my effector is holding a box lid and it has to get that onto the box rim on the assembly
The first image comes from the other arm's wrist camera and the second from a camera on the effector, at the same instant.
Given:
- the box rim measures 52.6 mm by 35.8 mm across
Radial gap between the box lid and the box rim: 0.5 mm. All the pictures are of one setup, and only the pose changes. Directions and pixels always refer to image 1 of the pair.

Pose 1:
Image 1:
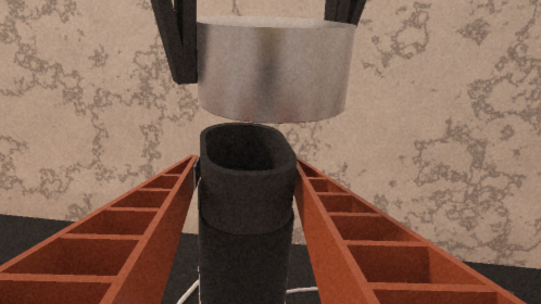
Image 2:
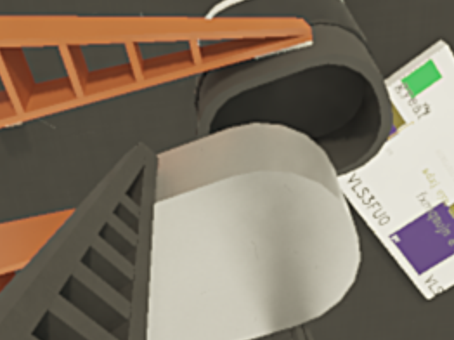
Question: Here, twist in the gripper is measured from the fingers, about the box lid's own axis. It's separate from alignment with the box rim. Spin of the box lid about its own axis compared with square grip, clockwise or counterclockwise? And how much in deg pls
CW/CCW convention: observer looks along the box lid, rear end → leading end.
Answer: Clockwise, 18.5°
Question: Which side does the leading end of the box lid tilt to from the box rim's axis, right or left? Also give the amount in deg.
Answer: Right, 0.7°
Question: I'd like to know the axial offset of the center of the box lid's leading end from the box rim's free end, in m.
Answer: 0.0268 m

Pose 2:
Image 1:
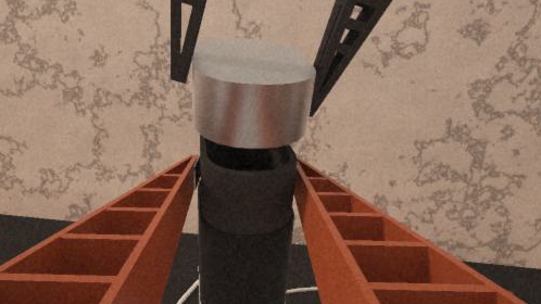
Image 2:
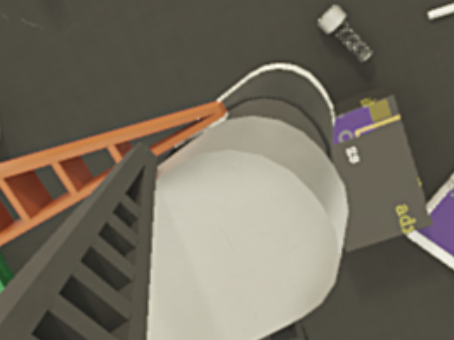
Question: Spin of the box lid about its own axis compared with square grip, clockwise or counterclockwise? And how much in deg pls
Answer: Counterclockwise, 1.8°
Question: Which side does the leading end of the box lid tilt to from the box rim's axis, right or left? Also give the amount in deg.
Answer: Left, 1.4°
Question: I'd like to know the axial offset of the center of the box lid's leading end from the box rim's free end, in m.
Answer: 0.0129 m

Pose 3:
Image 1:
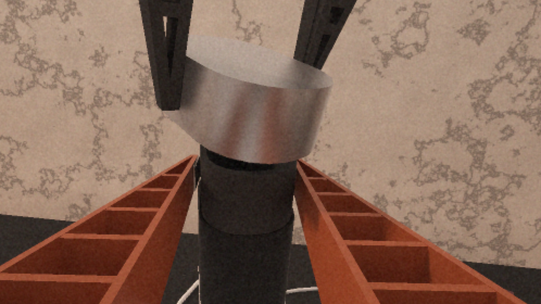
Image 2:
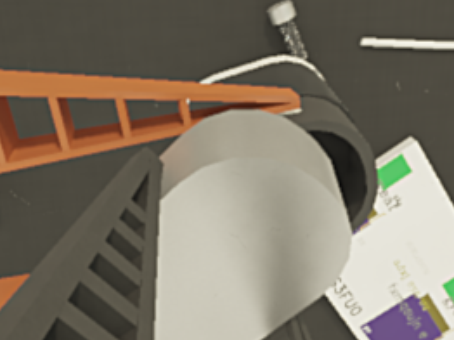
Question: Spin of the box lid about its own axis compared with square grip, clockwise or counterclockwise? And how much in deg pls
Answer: Counterclockwise, 6.3°
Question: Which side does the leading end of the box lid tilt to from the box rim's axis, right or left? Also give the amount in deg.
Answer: Left, 8.4°
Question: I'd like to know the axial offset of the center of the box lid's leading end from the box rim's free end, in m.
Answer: 0.0157 m

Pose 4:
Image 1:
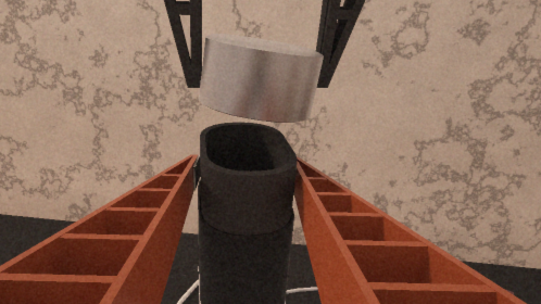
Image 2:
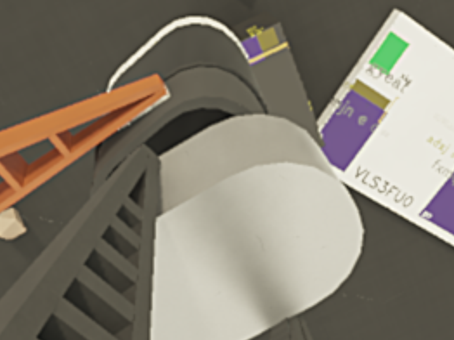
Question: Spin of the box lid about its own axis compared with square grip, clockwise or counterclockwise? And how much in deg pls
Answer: Clockwise, 10.4°
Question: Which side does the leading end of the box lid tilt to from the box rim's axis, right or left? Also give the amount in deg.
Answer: Left, 6.6°
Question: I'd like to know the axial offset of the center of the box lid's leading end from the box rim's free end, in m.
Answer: 0.0169 m

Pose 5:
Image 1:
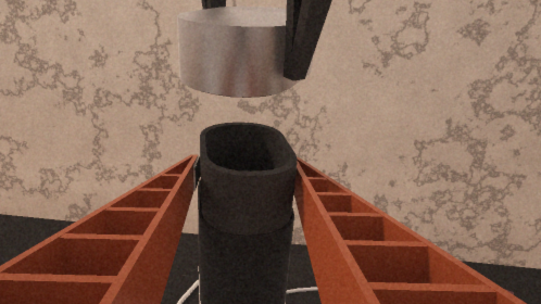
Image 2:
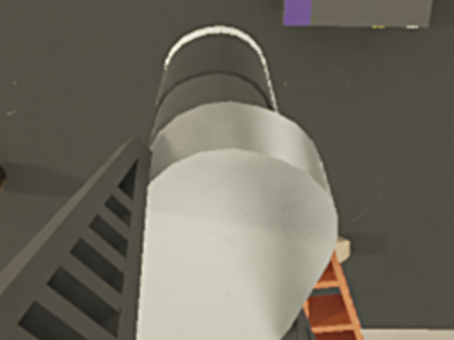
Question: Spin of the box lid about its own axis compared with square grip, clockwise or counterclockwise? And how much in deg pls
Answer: Counterclockwise, 30.2°
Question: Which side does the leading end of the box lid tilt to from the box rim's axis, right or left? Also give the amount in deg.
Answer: Left, 0.2°
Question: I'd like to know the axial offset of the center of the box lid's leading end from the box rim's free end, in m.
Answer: 0.0271 m
